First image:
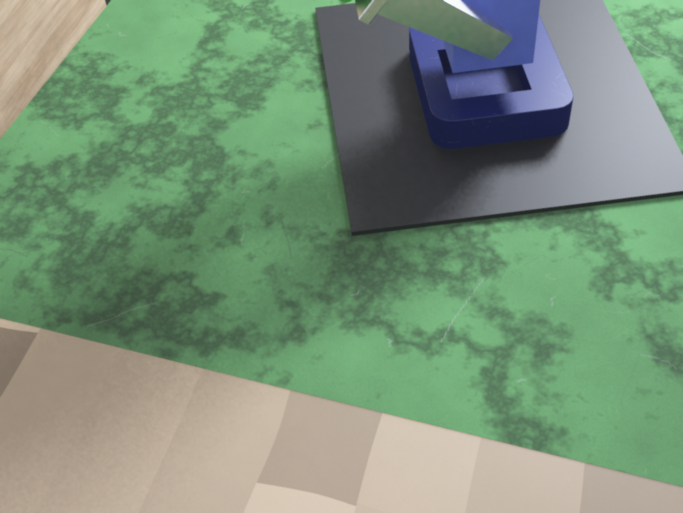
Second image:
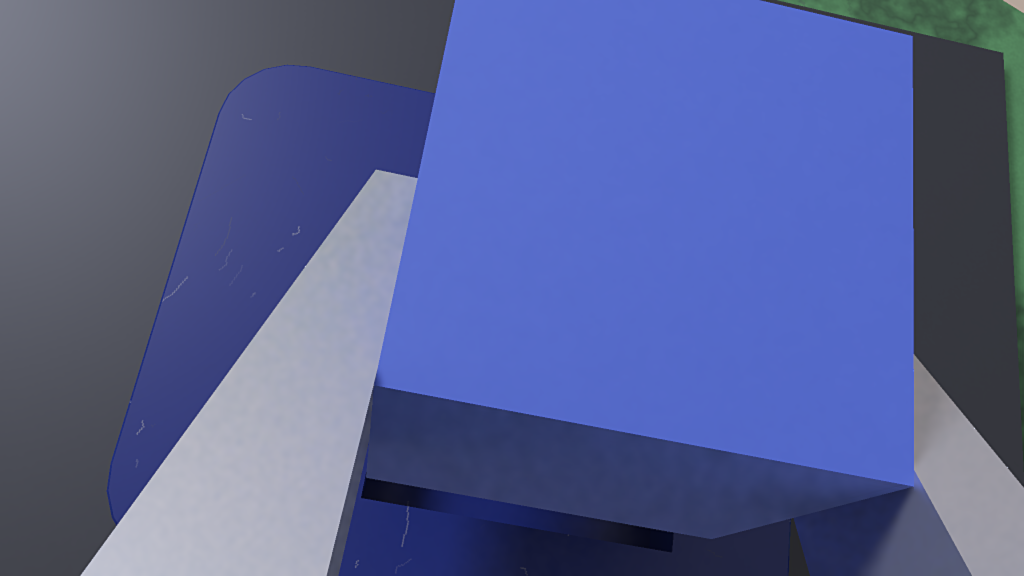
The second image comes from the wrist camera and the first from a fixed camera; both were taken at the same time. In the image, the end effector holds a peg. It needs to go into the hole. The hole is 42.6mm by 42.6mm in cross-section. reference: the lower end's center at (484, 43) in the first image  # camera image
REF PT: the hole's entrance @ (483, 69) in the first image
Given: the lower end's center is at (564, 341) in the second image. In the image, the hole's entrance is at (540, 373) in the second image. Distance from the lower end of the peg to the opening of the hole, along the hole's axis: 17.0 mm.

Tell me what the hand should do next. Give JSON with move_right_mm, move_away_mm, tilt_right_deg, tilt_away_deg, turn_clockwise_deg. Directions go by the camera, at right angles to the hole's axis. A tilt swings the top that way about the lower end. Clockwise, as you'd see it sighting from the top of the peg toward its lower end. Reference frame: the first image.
{"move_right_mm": 0.4, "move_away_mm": 0.1, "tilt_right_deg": 0, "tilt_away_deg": 0, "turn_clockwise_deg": 0}
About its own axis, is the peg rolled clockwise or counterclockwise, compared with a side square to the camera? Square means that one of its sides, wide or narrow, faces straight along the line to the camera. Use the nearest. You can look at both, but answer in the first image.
Counterclockwise
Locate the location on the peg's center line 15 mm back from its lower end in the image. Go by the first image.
(485, 19)
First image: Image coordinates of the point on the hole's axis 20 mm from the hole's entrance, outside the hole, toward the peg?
(485, 38)
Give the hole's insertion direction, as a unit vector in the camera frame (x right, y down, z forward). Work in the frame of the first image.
[0.06, 0.65, 0.76]
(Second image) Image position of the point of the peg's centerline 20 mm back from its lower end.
(604, 287)
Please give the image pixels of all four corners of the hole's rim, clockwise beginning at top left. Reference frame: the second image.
(420, 210), (696, 266), (672, 552), (360, 498)
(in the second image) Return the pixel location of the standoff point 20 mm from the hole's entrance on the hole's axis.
(570, 331)
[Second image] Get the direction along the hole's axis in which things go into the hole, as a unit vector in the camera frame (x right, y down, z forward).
[-0.15, 0.34, 0.93]
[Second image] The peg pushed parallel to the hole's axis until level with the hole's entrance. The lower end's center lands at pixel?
(540, 376)
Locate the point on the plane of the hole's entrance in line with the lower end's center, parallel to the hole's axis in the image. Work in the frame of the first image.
(482, 69)
